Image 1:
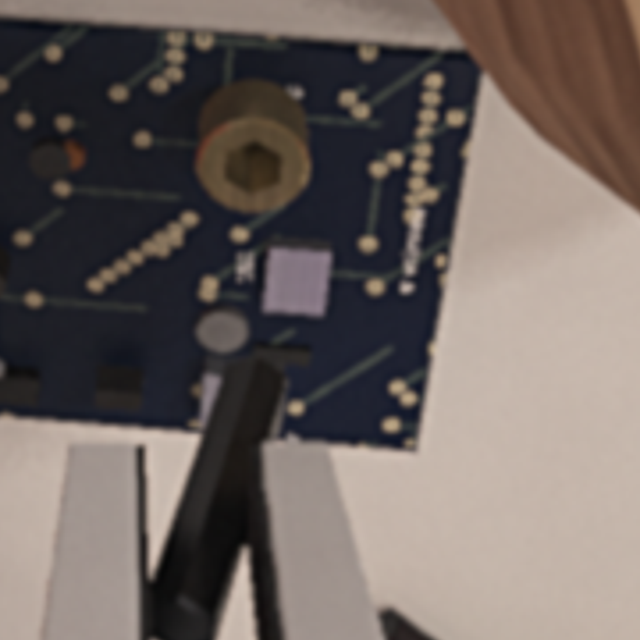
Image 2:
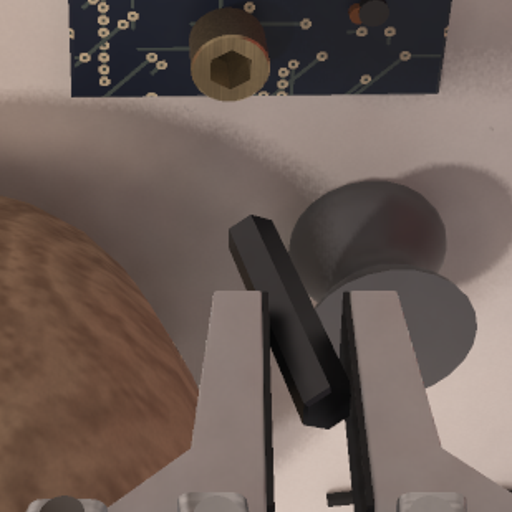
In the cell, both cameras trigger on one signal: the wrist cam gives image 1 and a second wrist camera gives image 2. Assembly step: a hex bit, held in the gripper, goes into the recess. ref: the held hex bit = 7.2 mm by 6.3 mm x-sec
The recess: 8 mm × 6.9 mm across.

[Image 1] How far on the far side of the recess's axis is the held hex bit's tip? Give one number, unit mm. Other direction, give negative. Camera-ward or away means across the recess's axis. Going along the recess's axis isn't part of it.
-1
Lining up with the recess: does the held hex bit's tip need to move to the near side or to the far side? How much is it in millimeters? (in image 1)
far side, 1 mm
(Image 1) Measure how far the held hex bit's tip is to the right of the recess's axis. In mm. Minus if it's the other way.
0
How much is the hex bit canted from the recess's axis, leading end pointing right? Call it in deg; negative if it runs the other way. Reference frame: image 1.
12
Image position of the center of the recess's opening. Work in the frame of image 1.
(253, 167)
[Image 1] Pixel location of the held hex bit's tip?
(256, 381)
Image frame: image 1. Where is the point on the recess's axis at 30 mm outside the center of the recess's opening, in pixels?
(254, 325)
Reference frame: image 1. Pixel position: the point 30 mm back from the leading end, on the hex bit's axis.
(183, 610)
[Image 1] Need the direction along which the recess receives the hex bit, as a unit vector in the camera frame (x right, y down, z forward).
[0.08, -0.46, 0.88]
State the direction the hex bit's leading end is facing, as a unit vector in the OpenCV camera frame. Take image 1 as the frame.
[0.28, -0.44, 0.85]
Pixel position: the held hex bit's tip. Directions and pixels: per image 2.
(249, 232)
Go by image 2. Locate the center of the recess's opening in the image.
(230, 70)
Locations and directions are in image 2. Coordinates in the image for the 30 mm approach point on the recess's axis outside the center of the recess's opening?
(244, 179)
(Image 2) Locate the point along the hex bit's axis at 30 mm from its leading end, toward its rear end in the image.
(323, 397)
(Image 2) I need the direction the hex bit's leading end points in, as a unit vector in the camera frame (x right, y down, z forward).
[-0.28, -0.46, 0.84]
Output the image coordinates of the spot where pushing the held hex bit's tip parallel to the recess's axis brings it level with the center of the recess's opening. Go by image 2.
(229, 75)
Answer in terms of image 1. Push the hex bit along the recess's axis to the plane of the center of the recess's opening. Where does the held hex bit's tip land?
(254, 159)
